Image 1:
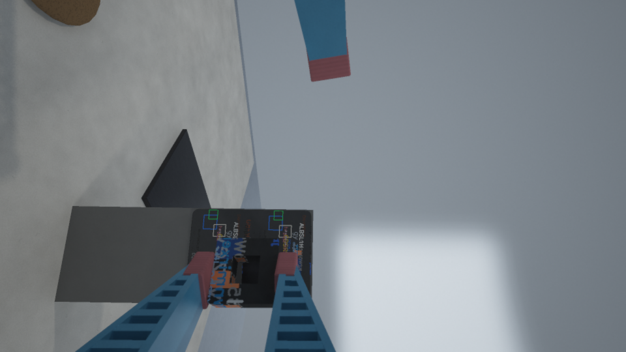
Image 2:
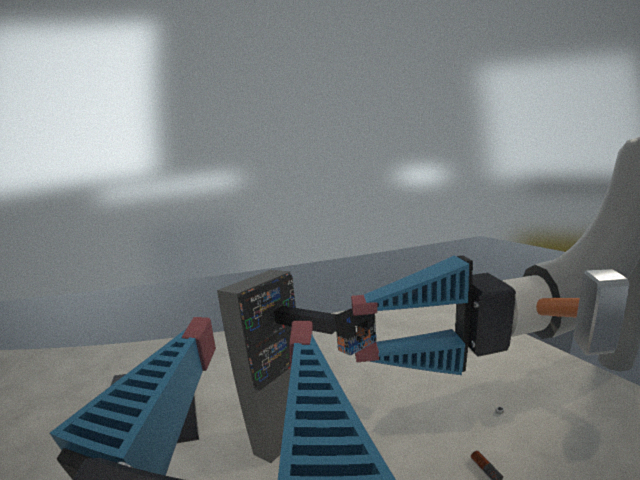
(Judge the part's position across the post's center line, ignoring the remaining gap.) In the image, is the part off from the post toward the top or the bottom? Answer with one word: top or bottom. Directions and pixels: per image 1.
top
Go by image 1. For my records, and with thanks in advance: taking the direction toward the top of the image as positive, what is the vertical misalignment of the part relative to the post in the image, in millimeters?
+1 mm
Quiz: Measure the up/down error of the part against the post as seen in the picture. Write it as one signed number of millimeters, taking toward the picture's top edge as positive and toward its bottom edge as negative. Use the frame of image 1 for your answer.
+1 mm
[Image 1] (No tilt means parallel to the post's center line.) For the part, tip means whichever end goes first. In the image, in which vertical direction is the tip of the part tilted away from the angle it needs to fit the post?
Down
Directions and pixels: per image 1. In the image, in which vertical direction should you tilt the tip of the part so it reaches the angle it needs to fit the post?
Up
